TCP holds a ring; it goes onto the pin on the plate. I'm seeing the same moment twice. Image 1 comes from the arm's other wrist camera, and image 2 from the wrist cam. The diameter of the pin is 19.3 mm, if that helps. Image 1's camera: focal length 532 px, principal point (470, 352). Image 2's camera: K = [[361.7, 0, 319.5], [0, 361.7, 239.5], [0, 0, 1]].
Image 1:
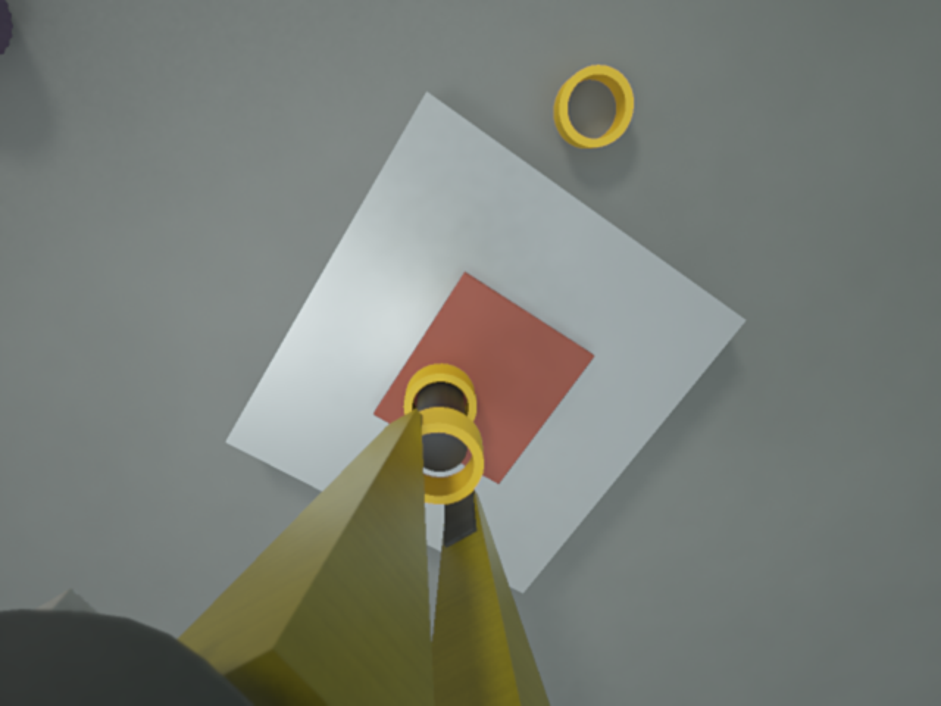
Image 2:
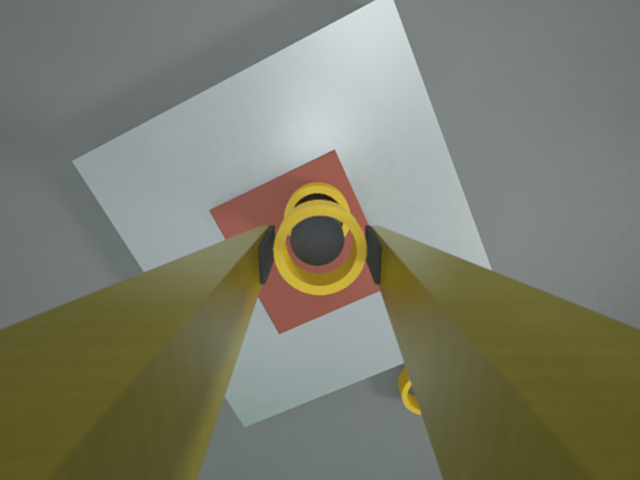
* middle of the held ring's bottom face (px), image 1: (439, 446)
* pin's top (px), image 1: (439, 447)
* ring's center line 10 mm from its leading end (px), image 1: (438, 461)
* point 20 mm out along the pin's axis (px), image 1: (439, 478)
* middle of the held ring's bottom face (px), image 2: (319, 241)
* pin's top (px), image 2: (317, 240)
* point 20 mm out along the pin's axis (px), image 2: (317, 258)
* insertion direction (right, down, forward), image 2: [0.00, -0.27, 0.96]
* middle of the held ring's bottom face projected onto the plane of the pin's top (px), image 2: (319, 241)
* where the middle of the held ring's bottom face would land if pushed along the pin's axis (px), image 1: (439, 445)
